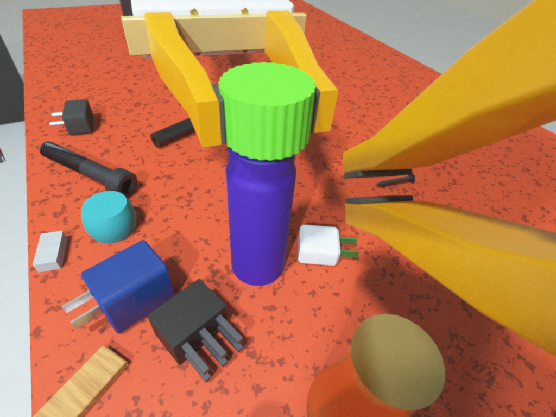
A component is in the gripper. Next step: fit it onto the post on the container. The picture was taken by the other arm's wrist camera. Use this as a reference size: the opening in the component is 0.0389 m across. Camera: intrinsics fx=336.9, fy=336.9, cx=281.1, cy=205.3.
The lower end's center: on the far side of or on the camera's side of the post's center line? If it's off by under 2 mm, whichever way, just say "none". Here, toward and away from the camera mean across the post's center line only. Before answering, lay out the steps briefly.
Lower end at (266, 134), post at (262, 142)
Gap along the axis ≈ 9.5 mm
Pushed straight on, it lands at (266, 149)
Its miss has a component of 6.8 px towards the camera
Scale that way ≈ 1.08 px/mm
Offset = 6.8 / 1.08 = 6.3 mm
So: Camera's side
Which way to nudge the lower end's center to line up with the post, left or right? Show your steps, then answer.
Lower end at (266, 134), post at (262, 142)
Gap along the axis ≈ 9.5 mm
Pushed straight on, it lands at (266, 149)
Its miss has a component of 4.0 px right
Scale that way ≈ 1.88 px/mm
Offset = 4.0 / 1.88 = 2.1 mm
So: Left
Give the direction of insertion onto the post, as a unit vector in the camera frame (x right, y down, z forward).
[-0.07, 0.71, 0.70]
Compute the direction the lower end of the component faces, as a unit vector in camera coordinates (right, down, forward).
[-0.05, 0.71, 0.71]
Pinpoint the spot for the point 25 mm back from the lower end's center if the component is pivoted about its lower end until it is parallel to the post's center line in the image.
(268, 86)
